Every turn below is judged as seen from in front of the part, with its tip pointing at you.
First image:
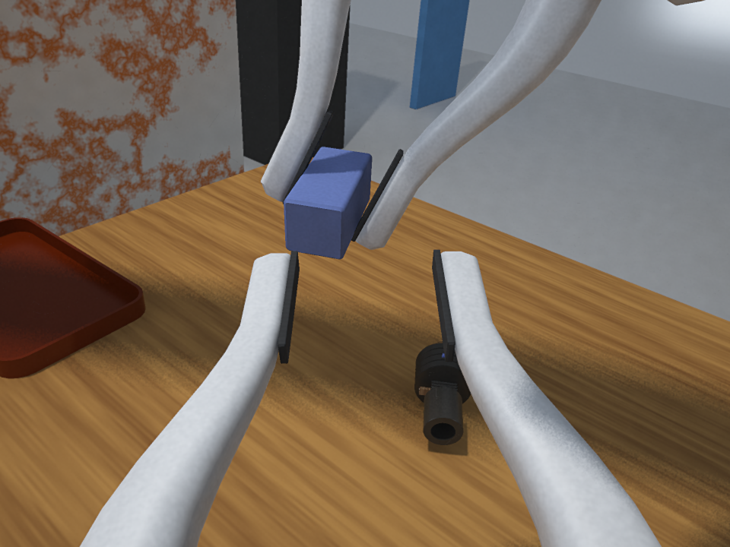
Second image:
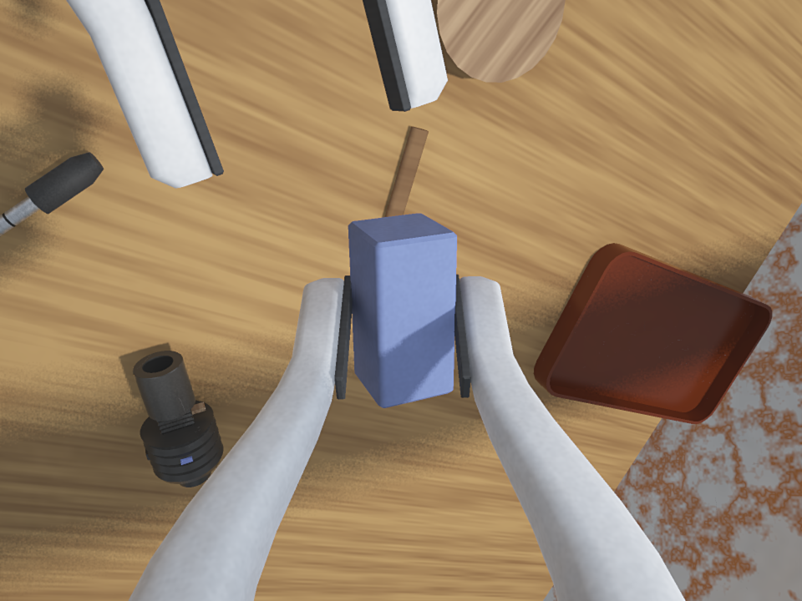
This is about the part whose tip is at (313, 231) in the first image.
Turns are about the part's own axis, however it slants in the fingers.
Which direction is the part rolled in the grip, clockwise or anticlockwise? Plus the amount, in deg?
anticlockwise, 23°

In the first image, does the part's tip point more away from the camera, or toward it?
toward

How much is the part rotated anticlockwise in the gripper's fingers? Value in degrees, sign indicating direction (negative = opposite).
23
